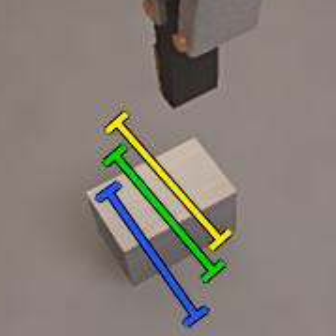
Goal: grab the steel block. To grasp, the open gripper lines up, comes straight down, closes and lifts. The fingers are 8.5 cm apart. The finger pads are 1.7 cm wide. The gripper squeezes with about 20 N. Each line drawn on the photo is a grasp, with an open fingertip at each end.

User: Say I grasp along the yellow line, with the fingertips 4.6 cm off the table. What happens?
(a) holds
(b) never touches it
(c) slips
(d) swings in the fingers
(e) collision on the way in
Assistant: b
